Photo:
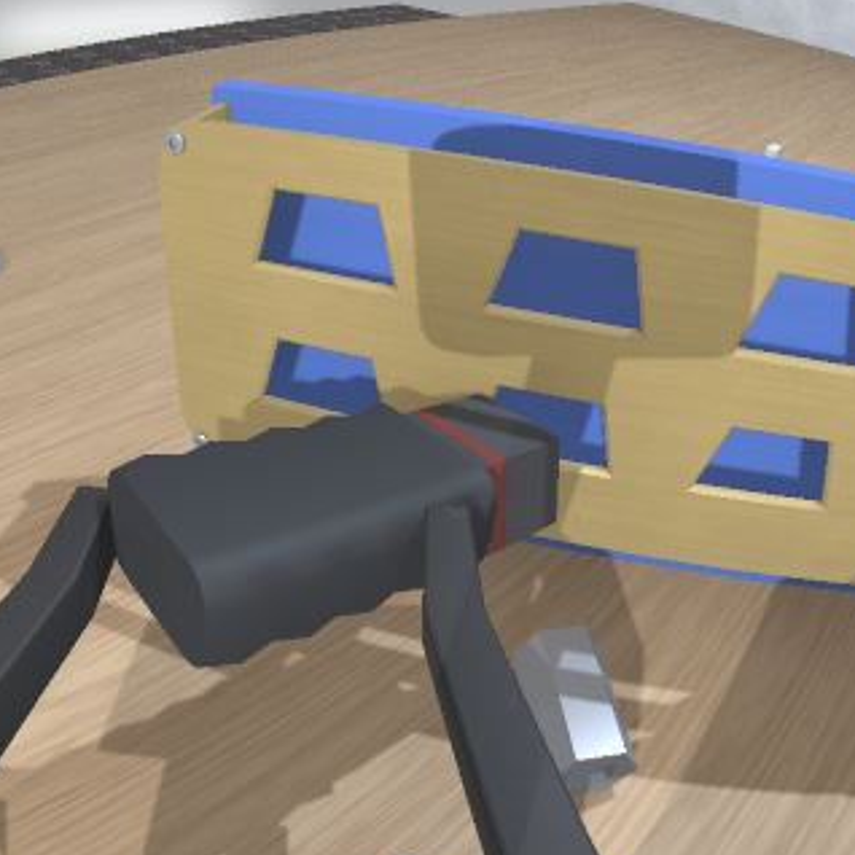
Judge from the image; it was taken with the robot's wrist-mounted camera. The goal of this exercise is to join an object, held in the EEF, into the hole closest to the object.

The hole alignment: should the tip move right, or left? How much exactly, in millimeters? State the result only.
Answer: Right, 6 mm

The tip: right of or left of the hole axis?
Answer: Left

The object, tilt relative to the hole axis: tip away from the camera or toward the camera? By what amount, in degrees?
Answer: Away, 11°

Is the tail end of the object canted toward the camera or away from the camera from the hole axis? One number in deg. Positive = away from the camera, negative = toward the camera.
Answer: -11

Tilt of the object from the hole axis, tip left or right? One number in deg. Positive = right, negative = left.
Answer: 34

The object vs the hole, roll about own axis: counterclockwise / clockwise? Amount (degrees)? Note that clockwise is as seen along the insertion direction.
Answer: Counterclockwise, 1°

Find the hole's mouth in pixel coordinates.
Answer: (544, 430)

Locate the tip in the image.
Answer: (512, 450)

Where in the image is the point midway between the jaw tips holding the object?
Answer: (267, 522)

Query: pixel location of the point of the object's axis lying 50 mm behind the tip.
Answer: (330, 513)

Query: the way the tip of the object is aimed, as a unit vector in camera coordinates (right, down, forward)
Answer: [0.73, -0.06, 0.68]

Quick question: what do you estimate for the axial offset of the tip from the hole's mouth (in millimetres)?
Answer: 10 mm

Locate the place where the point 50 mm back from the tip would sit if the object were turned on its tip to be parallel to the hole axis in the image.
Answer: (461, 622)

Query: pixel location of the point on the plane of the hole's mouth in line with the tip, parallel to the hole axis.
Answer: (519, 424)

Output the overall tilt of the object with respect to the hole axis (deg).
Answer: 36°
